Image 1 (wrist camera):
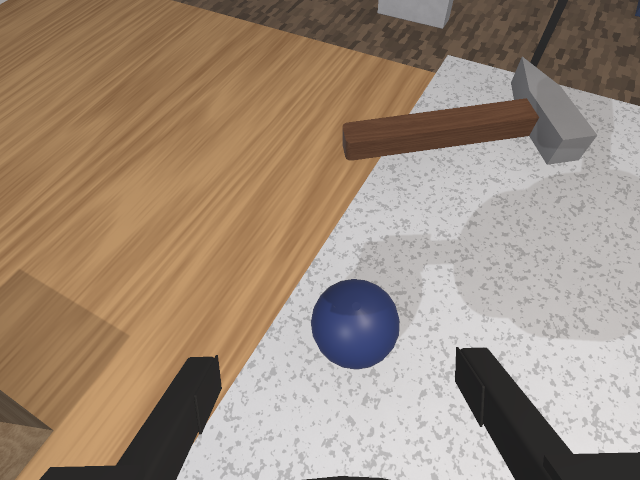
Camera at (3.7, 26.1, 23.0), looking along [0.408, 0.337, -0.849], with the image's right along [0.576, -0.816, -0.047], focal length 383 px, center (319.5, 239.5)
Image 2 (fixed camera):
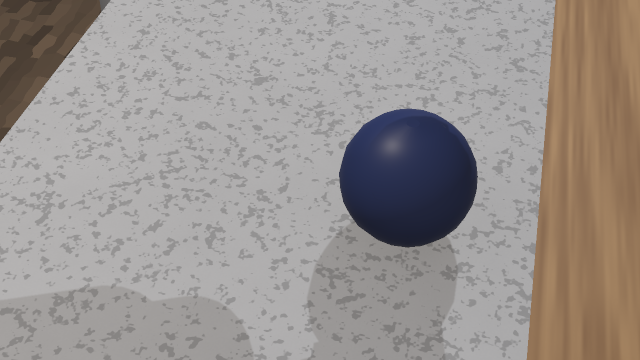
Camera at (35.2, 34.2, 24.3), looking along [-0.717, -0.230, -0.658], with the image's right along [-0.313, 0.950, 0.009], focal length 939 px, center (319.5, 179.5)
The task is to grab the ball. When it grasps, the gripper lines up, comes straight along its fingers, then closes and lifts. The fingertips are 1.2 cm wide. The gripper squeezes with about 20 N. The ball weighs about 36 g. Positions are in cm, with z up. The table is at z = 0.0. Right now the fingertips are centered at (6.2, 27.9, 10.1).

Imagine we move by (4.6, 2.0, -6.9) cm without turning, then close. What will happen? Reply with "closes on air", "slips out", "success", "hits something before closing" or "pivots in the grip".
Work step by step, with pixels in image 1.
Open fingertips: (284, 309) and (424, 304)
Their height above the table: 3.2 cm
Way in: clear.
The fingers overlap it by 2.3 cm from their tips.
Width at the pads: 4.7 cm
Once gripped, the pads press on it about 15° from head-on.
Weight: about 36 g
Center of mass: (354, 323)
The pads can hold that.
Answer: success

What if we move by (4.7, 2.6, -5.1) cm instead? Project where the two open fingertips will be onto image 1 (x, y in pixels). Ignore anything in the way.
(271, 288) and (422, 283)

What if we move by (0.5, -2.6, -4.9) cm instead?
(306, 424) and (490, 419)

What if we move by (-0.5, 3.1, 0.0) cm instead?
(146, 331) and (365, 323)

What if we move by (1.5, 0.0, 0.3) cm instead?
(248, 331) and (477, 323)

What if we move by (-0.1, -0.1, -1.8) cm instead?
(234, 386) and (445, 379)

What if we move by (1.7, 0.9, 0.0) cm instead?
(232, 316) and (450, 308)

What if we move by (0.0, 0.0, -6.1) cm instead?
(255, 402) and (421, 397)

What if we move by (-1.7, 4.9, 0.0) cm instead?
(87, 332) and (303, 324)
